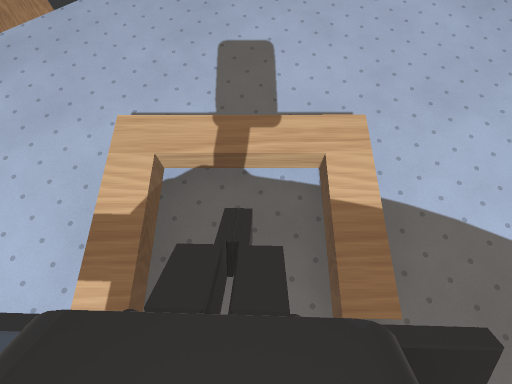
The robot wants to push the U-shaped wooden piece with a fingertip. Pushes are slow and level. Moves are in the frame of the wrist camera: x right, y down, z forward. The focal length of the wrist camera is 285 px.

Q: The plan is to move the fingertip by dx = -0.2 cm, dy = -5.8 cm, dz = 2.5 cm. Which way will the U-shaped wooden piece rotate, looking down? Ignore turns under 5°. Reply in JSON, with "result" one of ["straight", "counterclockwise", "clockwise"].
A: {"result": "straight"}

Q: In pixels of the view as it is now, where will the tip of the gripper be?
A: [238, 110]

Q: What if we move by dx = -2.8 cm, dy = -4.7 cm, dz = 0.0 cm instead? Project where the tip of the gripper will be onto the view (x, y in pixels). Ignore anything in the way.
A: [177, 118]

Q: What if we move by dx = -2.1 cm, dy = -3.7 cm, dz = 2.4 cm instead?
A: [202, 149]

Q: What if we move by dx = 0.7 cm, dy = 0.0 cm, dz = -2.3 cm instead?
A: [253, 230]

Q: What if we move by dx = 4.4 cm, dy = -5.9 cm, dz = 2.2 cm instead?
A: [325, 106]

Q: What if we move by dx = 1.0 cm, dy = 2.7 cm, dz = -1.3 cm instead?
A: [261, 293]

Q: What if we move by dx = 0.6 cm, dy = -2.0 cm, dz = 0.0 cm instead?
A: [252, 178]

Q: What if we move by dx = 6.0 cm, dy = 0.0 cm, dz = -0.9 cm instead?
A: [380, 225]
